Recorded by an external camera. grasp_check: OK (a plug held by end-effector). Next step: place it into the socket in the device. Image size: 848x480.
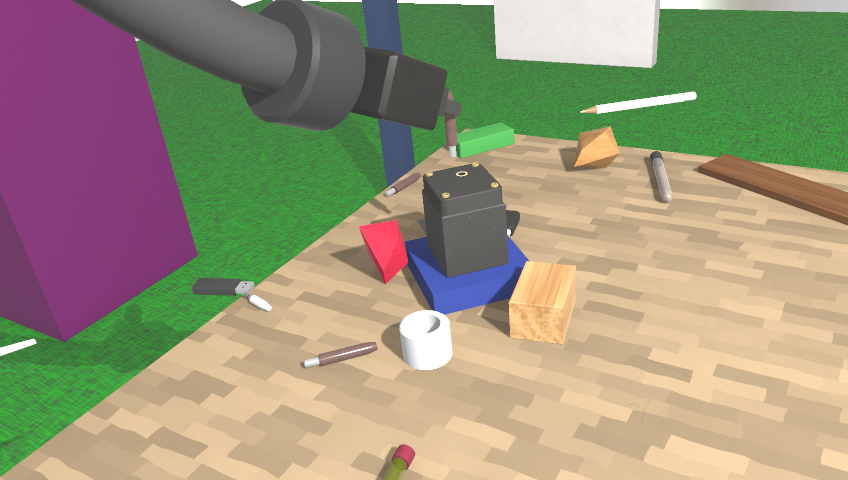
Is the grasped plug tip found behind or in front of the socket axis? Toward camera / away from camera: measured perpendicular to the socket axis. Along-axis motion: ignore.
behind
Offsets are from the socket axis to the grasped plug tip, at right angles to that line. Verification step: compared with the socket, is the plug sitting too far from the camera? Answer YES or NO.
YES
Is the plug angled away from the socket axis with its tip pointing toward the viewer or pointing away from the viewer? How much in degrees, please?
0.0 degrees
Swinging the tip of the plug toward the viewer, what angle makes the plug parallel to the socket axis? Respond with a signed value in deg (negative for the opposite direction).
0.0
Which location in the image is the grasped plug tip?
[453, 157]
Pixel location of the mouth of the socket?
[461, 173]
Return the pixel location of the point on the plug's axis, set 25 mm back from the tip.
[450, 126]
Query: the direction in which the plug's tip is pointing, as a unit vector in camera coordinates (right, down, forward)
[0.10, 0.87, 0.49]
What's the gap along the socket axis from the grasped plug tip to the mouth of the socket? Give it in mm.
10.7 mm
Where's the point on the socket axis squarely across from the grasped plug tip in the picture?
[460, 161]
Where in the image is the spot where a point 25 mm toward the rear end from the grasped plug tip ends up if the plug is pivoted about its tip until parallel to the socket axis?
[450, 126]
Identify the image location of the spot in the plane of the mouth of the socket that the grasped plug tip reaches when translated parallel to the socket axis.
[454, 169]
